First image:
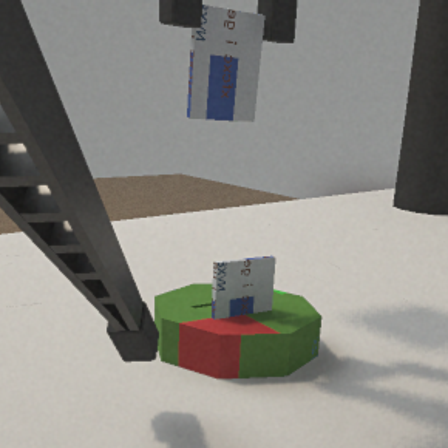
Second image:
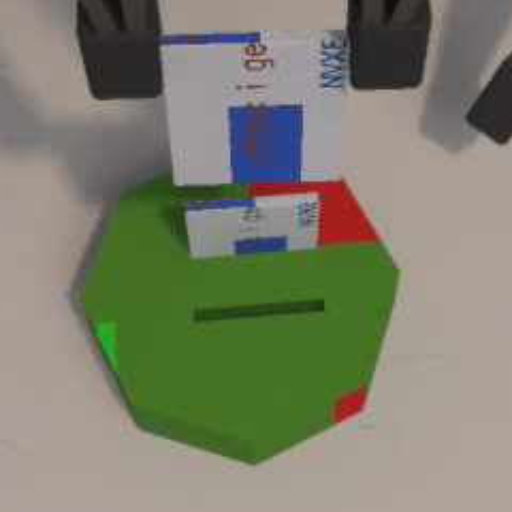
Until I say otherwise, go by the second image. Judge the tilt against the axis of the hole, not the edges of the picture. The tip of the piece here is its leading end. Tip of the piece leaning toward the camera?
Yes
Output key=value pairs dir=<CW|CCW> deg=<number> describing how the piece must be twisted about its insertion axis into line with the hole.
dir=CCW deg=3
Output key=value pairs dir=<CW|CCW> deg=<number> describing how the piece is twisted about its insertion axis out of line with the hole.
dir=CW deg=3
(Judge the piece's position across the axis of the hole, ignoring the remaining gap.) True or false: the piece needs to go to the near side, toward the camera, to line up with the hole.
False
